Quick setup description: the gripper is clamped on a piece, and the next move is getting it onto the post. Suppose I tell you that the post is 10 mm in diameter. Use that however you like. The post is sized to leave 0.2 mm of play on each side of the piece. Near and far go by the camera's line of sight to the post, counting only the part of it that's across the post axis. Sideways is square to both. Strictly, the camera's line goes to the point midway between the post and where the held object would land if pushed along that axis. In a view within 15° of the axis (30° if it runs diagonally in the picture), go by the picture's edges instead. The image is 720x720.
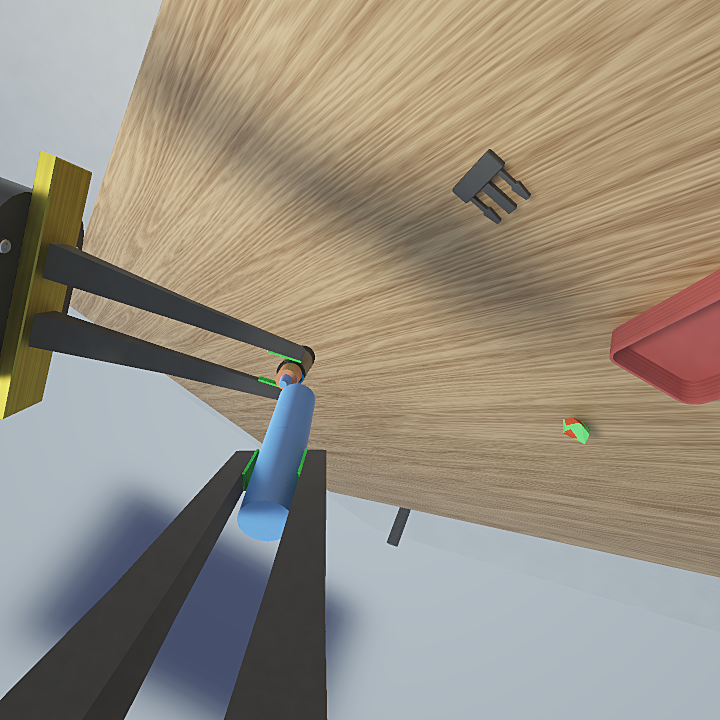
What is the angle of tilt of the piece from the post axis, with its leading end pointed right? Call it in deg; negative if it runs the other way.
-7
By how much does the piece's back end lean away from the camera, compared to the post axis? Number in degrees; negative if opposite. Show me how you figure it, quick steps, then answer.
Leading end at (297, 398)
50 mm back along its center line: (271, 497)
If it were straight, that would be at (268, 456)
The difference has a component of 36.9 px away from the camera
At about 3.61 px/mm, that's 36.9 / 3.61 = 10.2 mm
Its back end leans asin(10.2 / 50) = 12° that way, so its leading end points towards the camera
=> +12
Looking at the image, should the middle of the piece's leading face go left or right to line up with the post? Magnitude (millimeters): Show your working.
Leading end at (297, 398), post at (282, 384)
Gap along the axis ≈ 7.7 mm
Pushed straight on, it lands at (300, 393)
Its miss has a component of 19.6 px right
Scale that way ≈ 2.52 px/mm
Offset = 19.6 / 2.52 = 7.8 mm
=> left, 7.8 mm
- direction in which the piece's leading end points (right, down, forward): [-0.01, -0.42, 0.91]
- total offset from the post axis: 7.8 mm
